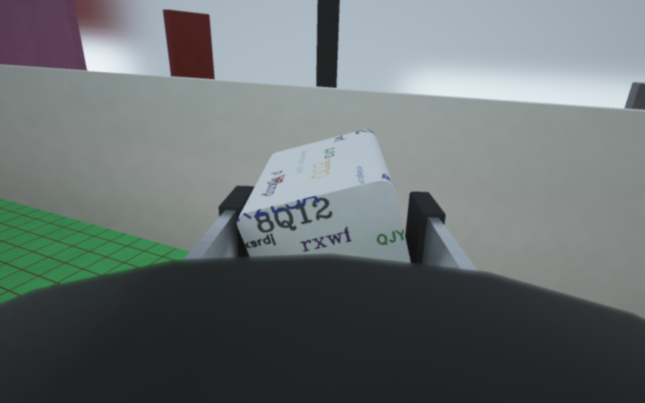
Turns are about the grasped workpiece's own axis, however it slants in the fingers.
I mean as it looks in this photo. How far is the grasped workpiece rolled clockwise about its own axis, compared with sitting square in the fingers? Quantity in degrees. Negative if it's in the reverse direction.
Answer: -16.7
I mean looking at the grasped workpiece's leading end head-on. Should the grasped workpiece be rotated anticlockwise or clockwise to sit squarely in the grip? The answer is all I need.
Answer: anticlockwise
